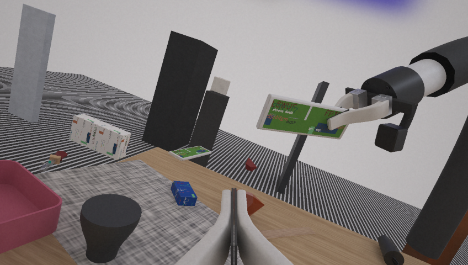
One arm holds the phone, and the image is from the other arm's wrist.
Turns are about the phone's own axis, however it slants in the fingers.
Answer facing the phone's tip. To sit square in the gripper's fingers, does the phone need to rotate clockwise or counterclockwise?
counterclockwise
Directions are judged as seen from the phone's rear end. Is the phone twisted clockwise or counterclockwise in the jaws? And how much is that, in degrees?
counterclockwise, 12°
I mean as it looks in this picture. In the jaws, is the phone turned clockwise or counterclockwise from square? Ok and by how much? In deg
clockwise, 12°
